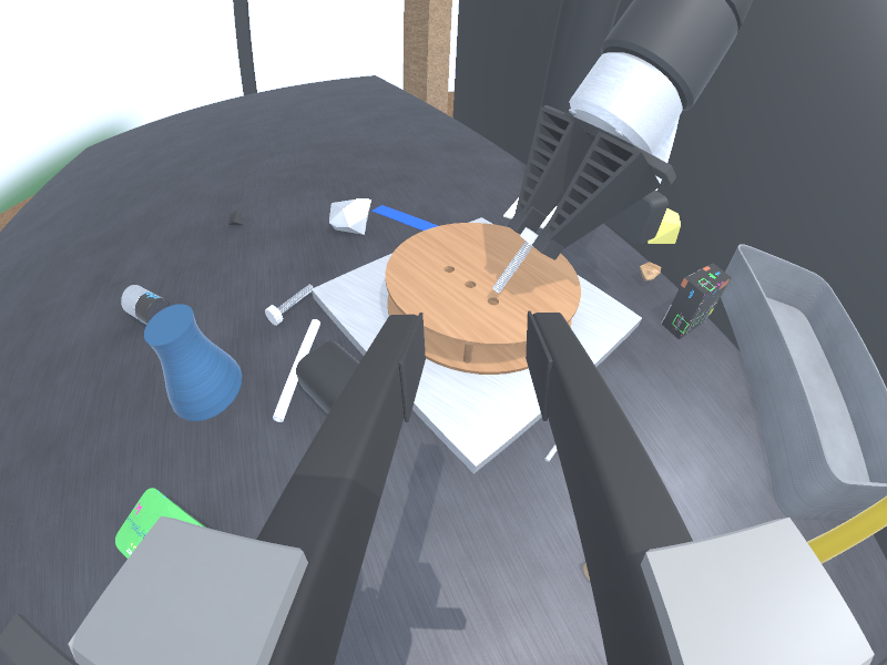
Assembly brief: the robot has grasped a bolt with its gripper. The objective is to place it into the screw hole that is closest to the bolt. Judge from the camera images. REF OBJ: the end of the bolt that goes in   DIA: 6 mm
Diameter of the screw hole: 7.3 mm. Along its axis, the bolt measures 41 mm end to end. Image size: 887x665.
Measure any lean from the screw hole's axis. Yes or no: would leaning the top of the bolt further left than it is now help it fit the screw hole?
yes
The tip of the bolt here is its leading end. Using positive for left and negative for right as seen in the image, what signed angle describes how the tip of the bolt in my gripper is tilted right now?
25°
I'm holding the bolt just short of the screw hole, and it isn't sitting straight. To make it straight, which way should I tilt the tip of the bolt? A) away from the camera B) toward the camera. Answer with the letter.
A
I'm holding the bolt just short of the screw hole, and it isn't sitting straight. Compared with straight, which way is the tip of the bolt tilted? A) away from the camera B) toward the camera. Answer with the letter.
B
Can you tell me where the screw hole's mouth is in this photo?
[493, 301]
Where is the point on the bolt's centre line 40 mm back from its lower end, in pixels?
[534, 236]
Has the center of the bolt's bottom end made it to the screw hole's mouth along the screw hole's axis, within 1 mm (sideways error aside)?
no
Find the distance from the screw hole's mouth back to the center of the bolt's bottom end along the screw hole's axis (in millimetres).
8.5 mm
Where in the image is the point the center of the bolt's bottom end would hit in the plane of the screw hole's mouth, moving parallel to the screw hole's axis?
[494, 300]
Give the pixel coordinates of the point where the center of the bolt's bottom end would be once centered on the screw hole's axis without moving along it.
[495, 290]
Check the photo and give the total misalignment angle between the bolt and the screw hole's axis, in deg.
34°
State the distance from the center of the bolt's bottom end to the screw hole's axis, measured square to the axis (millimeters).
0.8 mm
